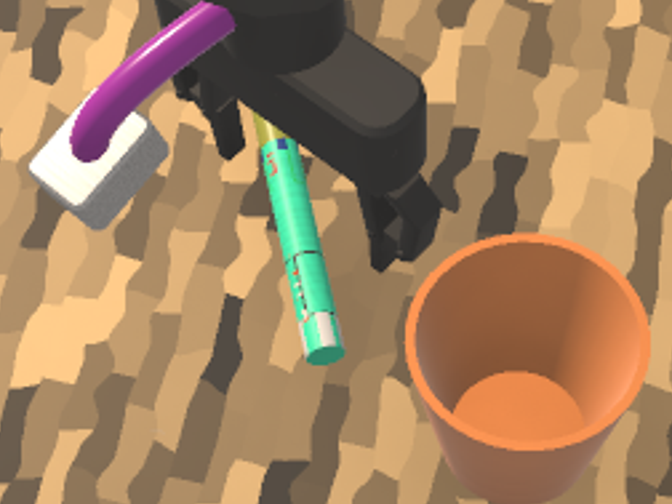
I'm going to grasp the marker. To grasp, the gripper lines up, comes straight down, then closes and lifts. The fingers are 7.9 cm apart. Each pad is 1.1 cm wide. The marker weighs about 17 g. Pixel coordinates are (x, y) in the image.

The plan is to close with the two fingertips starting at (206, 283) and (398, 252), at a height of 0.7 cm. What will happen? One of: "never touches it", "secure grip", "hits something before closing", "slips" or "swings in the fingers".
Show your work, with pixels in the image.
Way in: clear.
The fingers overlap it by 0.9 cm from their tips.
Width at the pads: 1.5 cm
Once gripped, the pads press on it head-on.
Weight: about 17 g
Center of mass: (292, 207), 2.8 cm horizontally from the middle of where it's gripped
The pads can hold that.
Answer: secure grip
